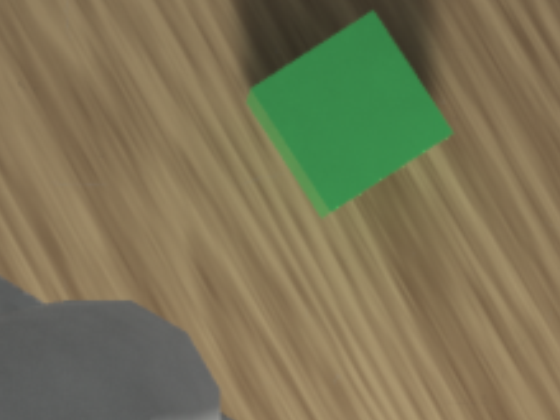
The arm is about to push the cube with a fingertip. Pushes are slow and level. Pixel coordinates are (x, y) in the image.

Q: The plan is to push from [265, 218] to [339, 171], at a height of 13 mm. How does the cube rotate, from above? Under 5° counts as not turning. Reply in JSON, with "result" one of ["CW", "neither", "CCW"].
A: {"result": "CCW"}
